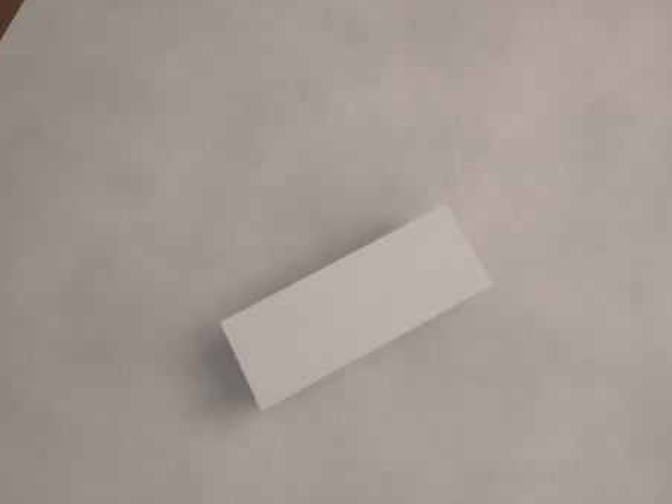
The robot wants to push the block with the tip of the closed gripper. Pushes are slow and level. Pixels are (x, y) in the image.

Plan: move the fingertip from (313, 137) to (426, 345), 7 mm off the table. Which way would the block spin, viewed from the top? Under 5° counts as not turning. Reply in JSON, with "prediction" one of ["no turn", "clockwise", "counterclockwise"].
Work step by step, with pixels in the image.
In the image, it goes mostly down.
The center of mass is at (358, 307).
The push's line passes right of the center of mass.
Pushing down, right of the center of mass, turns it clockwise.
Answer: {"prediction": "clockwise"}
